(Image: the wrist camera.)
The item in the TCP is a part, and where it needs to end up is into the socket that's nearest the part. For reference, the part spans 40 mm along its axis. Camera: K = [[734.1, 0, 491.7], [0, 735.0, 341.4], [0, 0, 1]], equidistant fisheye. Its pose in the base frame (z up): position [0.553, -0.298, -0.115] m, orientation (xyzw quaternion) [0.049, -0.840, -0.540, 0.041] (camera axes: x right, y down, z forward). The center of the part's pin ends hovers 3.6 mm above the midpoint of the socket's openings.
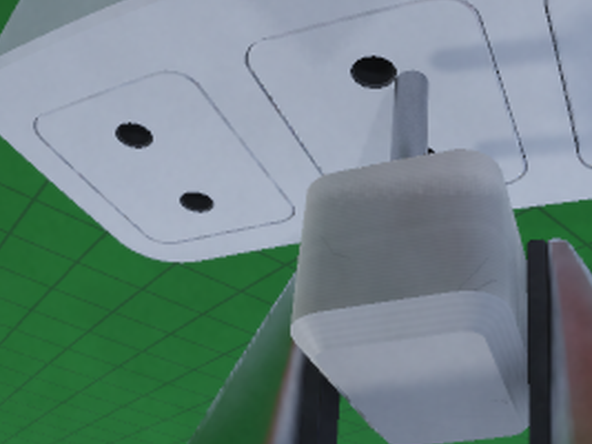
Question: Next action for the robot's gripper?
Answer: Swing the part's back end 5° away from the viewer, pivoting on its tip. Roll it 2° anticlockwise, as seen from its back end. Move the part 5 mm to the left and 2 mm away from the viewer. Then push it straight in.

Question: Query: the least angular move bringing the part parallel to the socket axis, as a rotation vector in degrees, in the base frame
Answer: [-5, 1, 0]

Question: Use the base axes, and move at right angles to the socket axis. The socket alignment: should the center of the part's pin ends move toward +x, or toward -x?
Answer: +x

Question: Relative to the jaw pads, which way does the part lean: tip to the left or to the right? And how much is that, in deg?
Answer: 4° left

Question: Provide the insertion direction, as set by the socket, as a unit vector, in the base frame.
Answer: [0.00, 0.00, -1.00]
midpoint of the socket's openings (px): (396, 117)
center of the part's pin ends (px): (430, 130)
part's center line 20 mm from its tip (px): (429, 247)
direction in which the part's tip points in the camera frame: [-0.05, -0.88, 0.48]
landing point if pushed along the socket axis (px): (431, 111)
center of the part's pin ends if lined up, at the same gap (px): (395, 137)
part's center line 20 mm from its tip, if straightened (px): (425, 254)
